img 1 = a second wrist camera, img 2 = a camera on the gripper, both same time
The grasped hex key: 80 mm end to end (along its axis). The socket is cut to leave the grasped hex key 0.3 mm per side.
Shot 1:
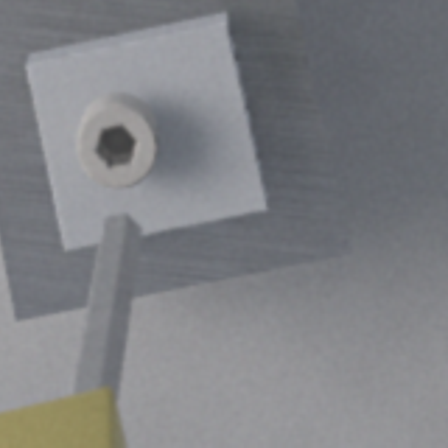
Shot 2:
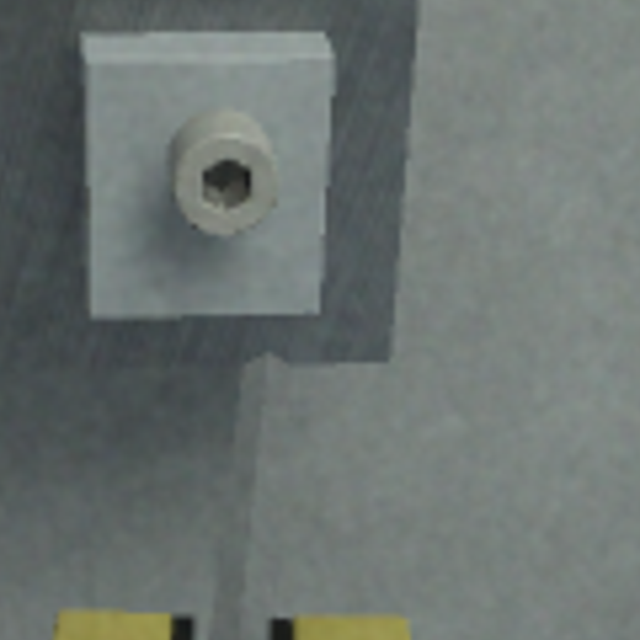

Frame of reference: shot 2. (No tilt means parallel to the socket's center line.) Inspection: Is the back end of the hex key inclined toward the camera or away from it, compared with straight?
The back end is inclined 7° toward the camera.

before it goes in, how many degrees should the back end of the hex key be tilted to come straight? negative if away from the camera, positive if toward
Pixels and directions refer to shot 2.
-7°

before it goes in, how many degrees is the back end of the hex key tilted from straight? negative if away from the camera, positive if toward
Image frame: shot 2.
+7°

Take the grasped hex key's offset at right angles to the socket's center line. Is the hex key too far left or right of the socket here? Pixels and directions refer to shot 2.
left

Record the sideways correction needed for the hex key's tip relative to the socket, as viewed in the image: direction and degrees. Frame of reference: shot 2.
Left, 8°

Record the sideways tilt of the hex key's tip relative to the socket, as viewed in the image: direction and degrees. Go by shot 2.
Right, 8°

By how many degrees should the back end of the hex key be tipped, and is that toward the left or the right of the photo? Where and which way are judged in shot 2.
8°, toward the right.

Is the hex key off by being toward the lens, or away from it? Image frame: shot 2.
Away from the lens, 1.9 mm.
